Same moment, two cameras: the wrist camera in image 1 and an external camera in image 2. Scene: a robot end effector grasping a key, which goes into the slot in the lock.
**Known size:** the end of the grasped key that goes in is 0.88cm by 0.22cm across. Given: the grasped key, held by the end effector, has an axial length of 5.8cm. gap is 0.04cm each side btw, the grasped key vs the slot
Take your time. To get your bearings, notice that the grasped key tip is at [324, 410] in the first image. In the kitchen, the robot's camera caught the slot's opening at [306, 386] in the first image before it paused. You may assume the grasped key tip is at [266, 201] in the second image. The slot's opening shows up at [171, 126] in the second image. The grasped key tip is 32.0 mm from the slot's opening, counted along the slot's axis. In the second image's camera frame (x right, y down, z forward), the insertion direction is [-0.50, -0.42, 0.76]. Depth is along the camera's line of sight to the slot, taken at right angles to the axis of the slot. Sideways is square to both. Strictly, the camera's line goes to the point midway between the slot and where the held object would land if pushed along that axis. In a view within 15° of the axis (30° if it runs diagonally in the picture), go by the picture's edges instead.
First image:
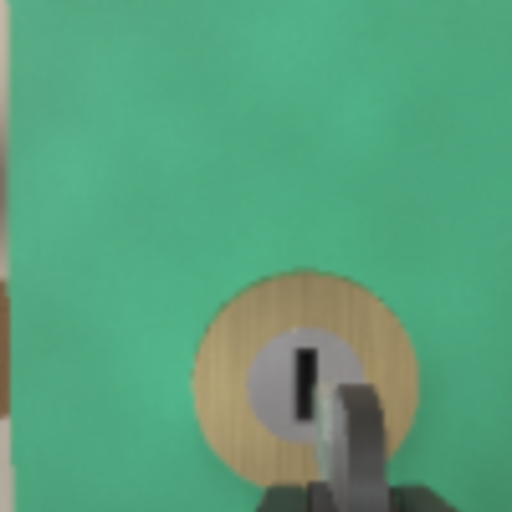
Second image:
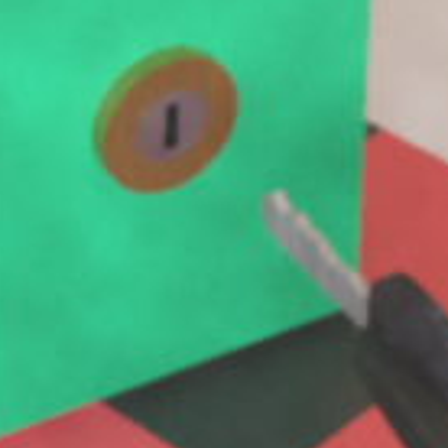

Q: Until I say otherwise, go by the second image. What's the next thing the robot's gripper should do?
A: Move the key 2.4 mm left and 3.4 mm farther from the camera. Then guide it straight in.
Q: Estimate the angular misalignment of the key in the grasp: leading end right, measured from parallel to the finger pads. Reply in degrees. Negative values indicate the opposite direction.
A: 1
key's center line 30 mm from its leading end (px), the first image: [343, 483]
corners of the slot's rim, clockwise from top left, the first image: [295, 348], [318, 349], [316, 423], [293, 423]
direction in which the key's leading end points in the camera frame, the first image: [0.02, -0.30, 0.95]
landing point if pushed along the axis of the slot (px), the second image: [171, 106]
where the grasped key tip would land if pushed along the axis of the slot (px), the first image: [306, 353]
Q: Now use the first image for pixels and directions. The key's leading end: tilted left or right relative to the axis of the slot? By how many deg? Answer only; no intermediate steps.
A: right, 1°
